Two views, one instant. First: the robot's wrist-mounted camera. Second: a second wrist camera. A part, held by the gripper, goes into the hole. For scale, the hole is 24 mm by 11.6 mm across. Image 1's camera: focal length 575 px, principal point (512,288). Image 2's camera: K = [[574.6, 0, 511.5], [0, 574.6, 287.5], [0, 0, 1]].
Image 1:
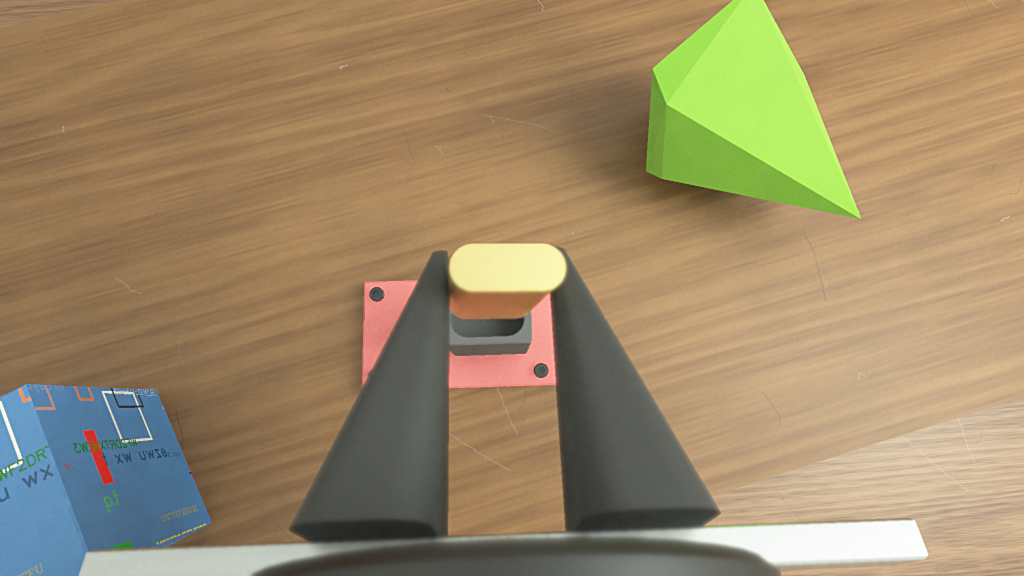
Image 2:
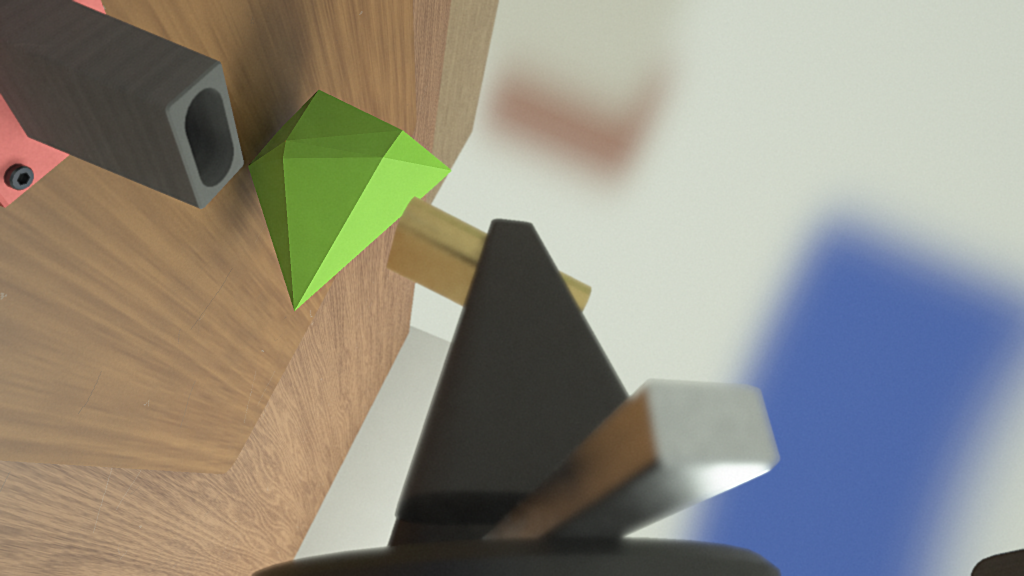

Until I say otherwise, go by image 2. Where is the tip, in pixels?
(400,233)
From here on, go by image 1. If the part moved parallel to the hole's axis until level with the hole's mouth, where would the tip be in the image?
(493,325)
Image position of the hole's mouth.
(487,318)
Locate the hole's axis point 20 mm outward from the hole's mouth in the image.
(485,308)
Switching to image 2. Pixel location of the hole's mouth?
(211,140)
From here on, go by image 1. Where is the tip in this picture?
(491,301)
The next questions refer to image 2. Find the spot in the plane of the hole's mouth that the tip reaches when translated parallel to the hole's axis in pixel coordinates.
(207,153)
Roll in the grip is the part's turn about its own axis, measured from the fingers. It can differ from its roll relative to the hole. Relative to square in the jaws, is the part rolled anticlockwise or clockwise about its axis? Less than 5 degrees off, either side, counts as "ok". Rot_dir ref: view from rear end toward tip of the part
ok
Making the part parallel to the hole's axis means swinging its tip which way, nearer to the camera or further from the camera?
Further
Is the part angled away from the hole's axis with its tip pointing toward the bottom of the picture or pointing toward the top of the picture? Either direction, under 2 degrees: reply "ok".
Up
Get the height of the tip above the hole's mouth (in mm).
43.0 mm
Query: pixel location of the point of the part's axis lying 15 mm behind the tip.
(465,267)
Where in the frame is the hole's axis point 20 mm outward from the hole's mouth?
(301,177)
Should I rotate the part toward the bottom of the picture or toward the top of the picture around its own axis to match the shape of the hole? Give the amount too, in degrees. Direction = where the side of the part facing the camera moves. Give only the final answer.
0 degrees
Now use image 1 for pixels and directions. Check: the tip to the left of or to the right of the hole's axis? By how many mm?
Right, 2.1 mm
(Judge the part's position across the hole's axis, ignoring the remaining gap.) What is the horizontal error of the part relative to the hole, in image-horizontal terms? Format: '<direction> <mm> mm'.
right 2.1 mm
